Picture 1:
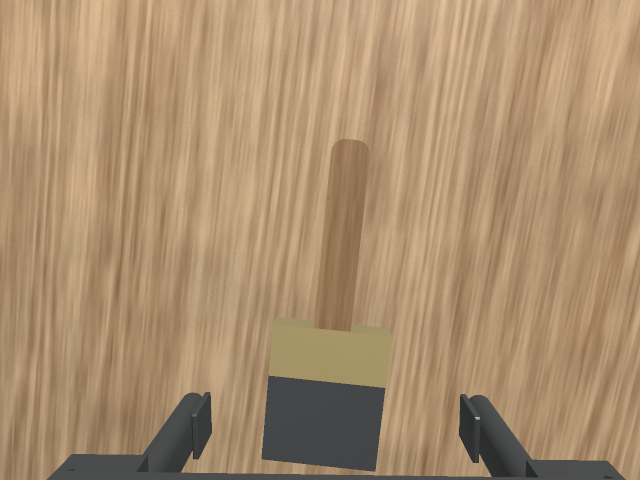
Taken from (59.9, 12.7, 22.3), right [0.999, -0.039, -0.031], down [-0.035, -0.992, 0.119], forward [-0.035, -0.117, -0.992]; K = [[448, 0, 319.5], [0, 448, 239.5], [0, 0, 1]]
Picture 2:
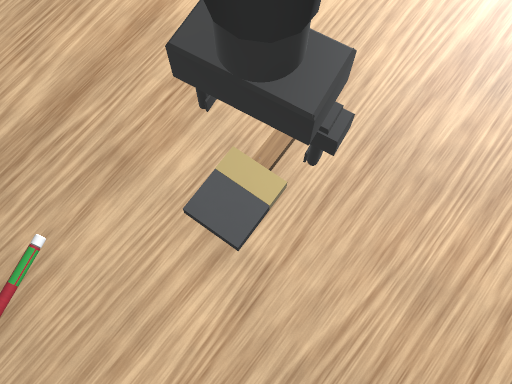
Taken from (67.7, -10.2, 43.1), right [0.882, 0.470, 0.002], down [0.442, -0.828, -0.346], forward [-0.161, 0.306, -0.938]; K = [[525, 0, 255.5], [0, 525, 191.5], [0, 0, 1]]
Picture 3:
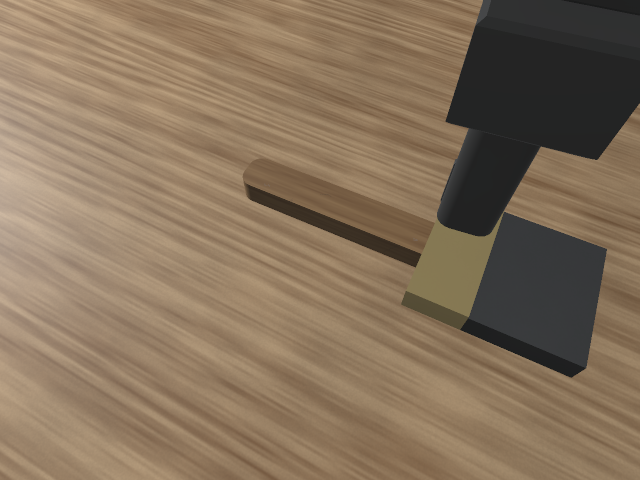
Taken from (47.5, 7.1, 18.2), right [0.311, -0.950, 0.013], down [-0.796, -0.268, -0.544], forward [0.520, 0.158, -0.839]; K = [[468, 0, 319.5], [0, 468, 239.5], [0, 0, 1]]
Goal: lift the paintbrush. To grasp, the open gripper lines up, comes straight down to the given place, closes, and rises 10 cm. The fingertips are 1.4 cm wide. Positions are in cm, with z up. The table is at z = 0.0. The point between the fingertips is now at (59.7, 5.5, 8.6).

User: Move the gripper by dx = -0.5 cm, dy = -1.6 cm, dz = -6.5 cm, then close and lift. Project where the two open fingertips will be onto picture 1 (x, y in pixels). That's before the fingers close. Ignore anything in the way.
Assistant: (239, 376) and (409, 377)

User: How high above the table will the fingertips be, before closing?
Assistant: 2.1 cm

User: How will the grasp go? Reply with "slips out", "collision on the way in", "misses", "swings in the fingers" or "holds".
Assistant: misses
